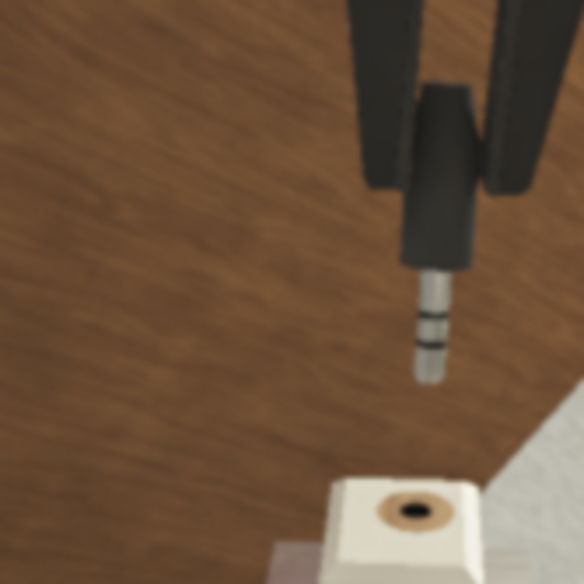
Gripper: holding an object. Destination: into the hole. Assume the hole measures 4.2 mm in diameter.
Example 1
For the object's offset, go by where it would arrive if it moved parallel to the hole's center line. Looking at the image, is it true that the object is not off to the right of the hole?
No
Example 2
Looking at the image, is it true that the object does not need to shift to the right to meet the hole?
Yes
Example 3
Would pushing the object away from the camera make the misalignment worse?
No
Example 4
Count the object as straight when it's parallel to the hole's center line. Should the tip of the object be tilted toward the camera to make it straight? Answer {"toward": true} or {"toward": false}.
{"toward": false}
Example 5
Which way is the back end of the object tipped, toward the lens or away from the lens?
Away from the lens
